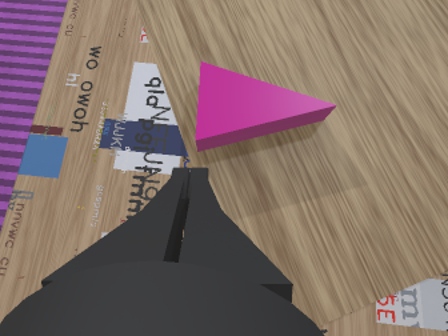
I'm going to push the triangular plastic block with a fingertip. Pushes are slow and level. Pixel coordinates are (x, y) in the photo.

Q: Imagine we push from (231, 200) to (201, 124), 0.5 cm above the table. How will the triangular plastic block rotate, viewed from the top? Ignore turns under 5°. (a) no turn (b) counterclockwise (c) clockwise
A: c
